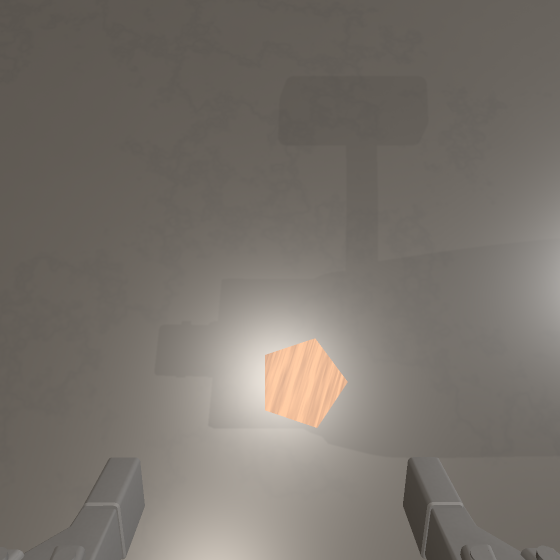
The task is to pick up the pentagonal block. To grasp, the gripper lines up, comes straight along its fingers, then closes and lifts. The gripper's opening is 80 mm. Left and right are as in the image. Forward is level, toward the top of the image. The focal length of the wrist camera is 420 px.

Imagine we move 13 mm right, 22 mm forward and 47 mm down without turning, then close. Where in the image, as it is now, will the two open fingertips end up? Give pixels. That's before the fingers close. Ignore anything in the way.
(212, 399) and (399, 399)

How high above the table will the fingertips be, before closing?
37 mm

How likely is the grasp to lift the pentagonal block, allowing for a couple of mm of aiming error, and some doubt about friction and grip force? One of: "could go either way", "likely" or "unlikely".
unlikely

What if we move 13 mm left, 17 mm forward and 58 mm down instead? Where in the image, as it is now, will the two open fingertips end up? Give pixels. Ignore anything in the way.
(156, 410) and (335, 410)

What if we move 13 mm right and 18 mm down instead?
(196, 470) and (426, 470)
